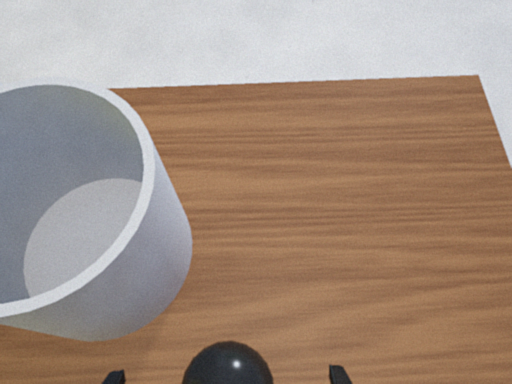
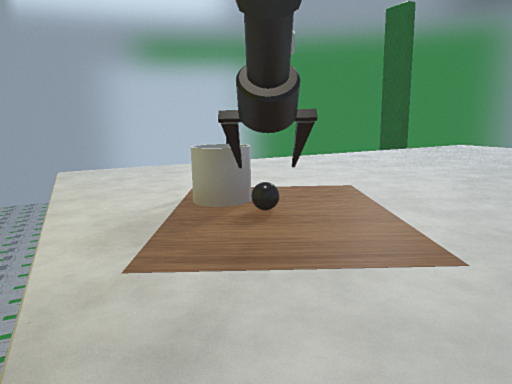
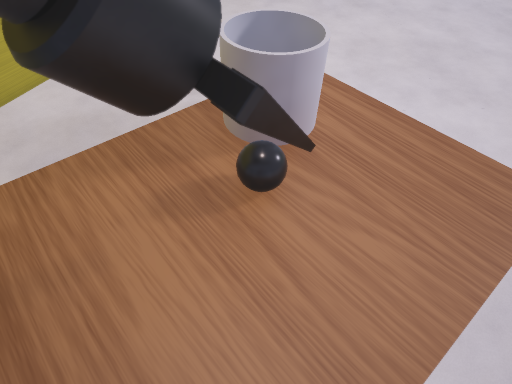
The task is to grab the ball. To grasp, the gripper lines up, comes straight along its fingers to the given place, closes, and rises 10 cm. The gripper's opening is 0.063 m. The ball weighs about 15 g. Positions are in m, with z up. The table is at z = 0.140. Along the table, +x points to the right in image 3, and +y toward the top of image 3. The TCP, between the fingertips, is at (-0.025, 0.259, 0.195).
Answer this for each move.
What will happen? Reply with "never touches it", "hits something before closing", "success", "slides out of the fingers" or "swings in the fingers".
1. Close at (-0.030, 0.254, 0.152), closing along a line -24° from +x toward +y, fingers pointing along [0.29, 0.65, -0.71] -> success
